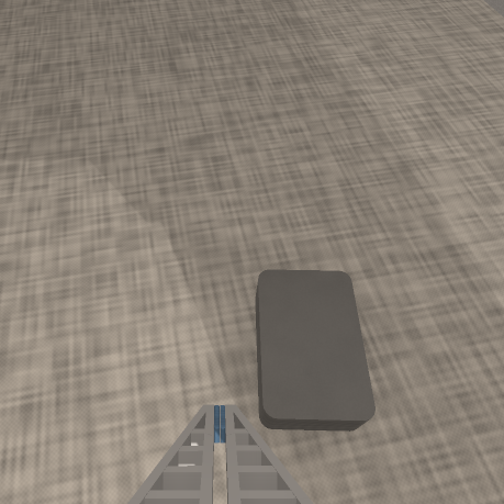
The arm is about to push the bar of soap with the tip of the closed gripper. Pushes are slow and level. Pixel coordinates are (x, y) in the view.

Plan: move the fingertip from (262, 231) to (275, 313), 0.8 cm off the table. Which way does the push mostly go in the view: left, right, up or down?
down

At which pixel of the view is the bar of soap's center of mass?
(307, 345)

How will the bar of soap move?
It slides, and turns counterclockwise by about 5° (seen from above).
